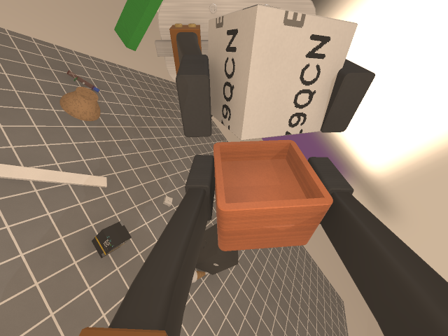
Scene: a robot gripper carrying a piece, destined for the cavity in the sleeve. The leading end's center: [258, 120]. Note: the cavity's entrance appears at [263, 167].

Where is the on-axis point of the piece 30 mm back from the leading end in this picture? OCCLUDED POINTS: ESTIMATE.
[272, 38]
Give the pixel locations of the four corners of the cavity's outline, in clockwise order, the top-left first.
[219, 145], [290, 142], [324, 197], [225, 203]
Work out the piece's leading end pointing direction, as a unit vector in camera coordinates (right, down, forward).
[-0.07, 0.85, 0.53]
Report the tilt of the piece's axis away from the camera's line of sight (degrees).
73.3°
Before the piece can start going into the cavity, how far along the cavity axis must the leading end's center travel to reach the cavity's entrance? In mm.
18.3 mm
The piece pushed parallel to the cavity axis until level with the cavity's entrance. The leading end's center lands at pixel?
[253, 153]
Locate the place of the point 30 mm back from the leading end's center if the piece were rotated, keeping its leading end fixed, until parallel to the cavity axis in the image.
[269, 38]
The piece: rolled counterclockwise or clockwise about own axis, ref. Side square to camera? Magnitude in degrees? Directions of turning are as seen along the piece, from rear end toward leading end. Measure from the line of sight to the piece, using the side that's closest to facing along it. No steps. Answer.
Counterclockwise, 34.6°
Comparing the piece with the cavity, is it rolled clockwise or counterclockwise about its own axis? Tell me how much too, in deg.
Counterclockwise, 17.9°
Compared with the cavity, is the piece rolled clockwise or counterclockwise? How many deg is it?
Counterclockwise, 17.9°
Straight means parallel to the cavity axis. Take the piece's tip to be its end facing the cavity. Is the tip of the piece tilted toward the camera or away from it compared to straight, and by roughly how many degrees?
Toward the camera, 9.6°
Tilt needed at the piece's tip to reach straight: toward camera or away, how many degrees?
Away, 9.6°
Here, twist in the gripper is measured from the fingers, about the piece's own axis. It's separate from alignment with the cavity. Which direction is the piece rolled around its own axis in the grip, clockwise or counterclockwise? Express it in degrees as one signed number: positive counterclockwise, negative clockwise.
18.2
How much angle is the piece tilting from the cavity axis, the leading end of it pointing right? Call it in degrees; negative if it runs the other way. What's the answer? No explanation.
-1.0
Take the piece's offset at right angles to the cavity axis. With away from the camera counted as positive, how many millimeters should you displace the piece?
-9.3 mm
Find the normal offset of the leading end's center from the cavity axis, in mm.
11.0 mm
